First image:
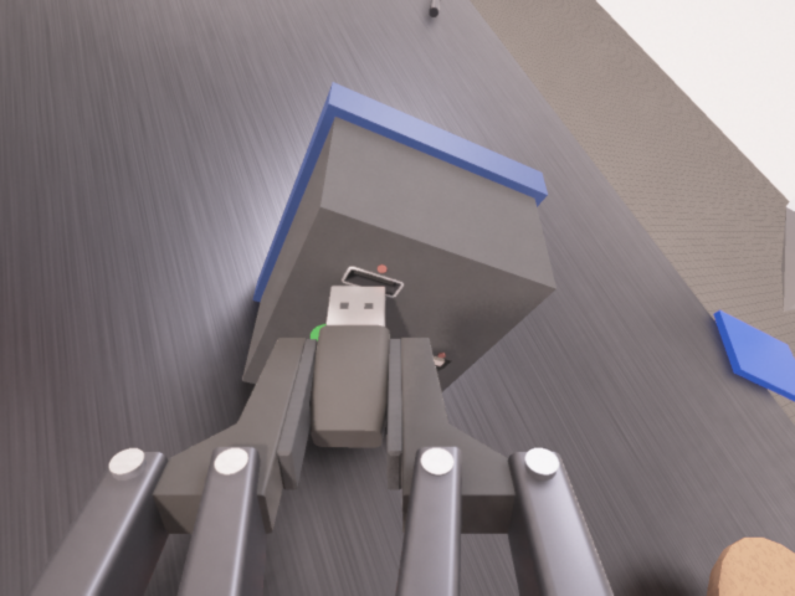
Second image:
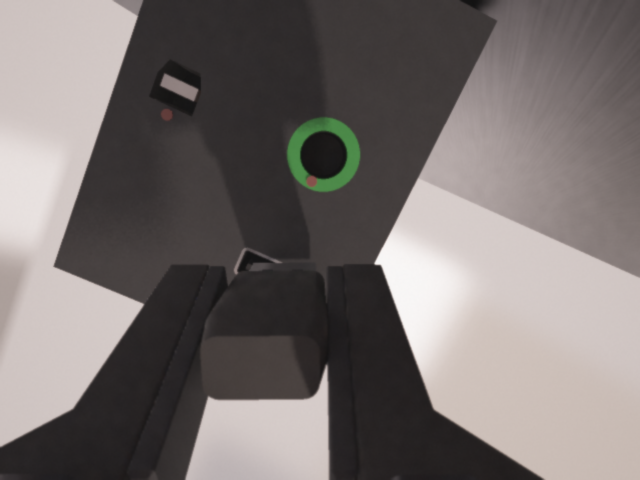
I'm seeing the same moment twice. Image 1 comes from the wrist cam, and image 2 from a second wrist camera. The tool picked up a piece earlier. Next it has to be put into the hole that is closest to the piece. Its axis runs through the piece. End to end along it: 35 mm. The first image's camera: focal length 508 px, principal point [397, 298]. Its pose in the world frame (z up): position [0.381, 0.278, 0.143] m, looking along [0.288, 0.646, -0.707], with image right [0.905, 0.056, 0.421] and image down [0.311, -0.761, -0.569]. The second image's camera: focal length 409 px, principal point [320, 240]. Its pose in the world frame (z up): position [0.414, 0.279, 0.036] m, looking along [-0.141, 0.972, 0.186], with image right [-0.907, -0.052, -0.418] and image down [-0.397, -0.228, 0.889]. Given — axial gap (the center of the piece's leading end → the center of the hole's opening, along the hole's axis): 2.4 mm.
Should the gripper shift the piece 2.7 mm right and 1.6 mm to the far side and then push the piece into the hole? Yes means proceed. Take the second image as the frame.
No. That move goes the wrong way. Turn the piece 25° clockwise, as seen from its rear end. Shift the piece 2.7 mm left and 1.6 mm to the far side. Then push it straight in.
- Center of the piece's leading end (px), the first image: [358, 292]
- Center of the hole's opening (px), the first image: [372, 282]
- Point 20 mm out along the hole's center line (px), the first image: [368, 356]
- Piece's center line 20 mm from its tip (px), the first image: [352, 368]
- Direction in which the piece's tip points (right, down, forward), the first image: [0.01, -0.78, 0.63]
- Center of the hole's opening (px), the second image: [270, 273]
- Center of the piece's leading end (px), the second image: [285, 273]
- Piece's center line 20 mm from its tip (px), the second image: [274, 314]
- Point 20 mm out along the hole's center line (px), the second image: [255, 312]
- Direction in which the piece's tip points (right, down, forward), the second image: [-0.01, -0.21, 0.98]
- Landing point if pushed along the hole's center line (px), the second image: [286, 270]
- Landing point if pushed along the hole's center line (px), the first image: [359, 284]
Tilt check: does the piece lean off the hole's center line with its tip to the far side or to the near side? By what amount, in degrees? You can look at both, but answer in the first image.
0°
